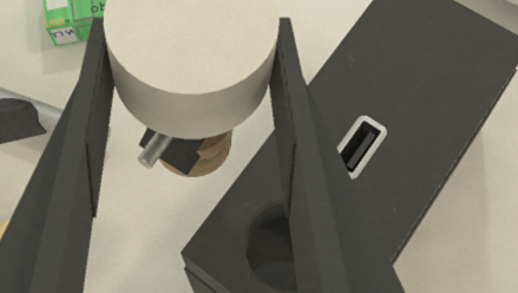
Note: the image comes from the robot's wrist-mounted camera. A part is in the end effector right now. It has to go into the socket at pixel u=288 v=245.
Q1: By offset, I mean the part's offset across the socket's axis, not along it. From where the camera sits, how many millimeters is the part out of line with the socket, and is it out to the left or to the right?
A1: 18 mm, to the left
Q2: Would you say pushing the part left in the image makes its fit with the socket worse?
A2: Yes
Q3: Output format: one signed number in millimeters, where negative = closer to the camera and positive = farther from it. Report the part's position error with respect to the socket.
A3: 25
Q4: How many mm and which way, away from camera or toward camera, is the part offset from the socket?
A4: 25 mm away from the camera.
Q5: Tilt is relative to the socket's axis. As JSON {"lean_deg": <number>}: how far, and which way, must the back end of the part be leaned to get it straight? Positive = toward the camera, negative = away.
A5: {"lean_deg": 2.0}
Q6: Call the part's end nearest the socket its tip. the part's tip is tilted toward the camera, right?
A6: yes
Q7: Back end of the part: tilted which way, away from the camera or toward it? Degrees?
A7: Away from the camera, 2.0°
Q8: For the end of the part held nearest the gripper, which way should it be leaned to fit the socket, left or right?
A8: left
